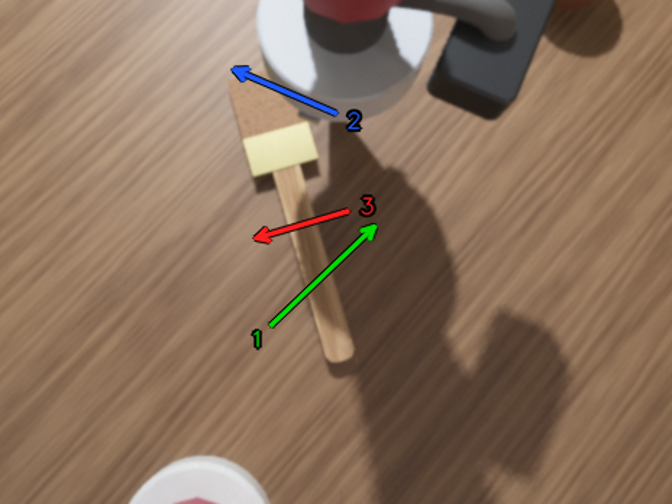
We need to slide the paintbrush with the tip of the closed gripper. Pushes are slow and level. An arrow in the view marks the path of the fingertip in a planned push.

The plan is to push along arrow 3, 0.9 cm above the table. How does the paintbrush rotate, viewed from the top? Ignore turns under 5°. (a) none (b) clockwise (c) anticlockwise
b

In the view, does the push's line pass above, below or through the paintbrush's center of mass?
Below it

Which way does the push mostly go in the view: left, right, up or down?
left

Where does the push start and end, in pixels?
From [347, 211] to [256, 238]
